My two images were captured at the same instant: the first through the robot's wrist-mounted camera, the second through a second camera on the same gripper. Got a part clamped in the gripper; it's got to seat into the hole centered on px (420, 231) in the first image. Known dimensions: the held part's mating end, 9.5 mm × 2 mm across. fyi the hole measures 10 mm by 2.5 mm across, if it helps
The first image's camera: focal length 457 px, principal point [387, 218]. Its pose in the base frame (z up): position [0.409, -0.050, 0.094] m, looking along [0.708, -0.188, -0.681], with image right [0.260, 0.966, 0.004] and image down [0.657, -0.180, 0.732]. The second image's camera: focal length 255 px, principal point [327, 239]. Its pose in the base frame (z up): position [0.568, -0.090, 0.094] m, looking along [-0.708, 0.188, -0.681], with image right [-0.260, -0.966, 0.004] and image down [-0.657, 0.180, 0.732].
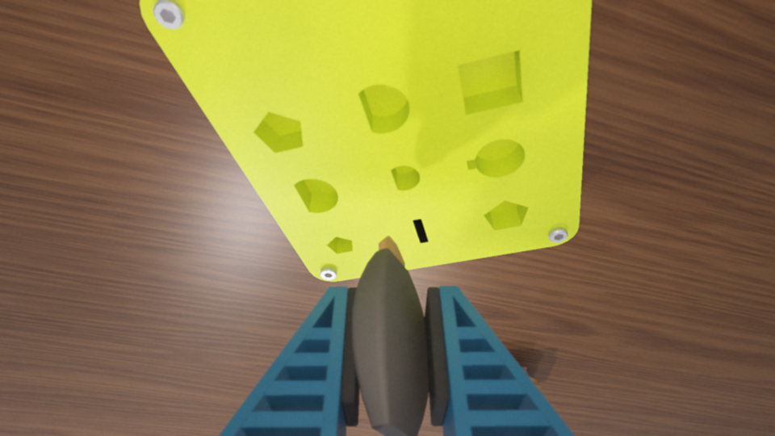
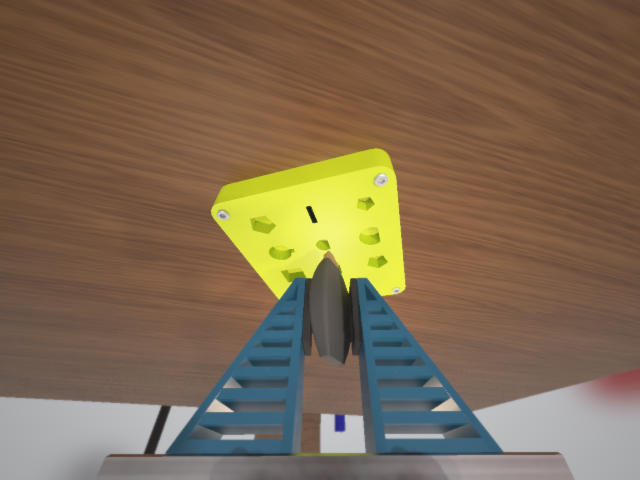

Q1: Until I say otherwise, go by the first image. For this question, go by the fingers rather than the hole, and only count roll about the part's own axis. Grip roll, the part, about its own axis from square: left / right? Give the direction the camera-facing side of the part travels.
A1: Left

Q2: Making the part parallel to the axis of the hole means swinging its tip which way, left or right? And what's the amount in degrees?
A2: 0°

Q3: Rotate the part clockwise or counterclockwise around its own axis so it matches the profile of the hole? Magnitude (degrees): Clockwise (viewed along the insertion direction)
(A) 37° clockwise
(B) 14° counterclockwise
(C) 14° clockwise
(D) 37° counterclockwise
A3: C

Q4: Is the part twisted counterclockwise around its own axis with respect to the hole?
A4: Yes

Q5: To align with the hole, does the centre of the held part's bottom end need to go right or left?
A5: Right

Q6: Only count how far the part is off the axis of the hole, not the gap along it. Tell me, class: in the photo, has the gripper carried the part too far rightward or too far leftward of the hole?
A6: It has carried it too far leftward.

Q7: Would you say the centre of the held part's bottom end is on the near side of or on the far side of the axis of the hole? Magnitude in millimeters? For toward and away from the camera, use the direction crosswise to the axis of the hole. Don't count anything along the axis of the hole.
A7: Near side, 11.2 mm

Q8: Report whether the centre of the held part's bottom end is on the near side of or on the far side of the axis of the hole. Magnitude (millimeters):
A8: Near side, 11.2 mm

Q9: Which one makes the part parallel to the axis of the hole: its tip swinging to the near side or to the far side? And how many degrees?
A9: 0°
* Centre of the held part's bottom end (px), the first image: [391, 240]
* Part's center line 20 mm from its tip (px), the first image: [392, 315]
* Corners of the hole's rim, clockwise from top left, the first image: [412, 220], [421, 218], [429, 242], [420, 243]
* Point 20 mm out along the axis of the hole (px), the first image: [425, 294]
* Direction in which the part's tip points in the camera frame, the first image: [0.00, -0.73, 0.68]
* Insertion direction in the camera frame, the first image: [0.00, -0.73, 0.68]
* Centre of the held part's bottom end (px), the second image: [330, 253]
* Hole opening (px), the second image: [311, 214]
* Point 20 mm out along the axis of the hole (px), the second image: [309, 251]
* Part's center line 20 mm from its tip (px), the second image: [331, 295]
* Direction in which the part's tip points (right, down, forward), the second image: [0.00, -0.73, 0.68]
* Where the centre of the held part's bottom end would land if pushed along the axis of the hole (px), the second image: [330, 232]
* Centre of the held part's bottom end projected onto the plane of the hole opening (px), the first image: [391, 203]
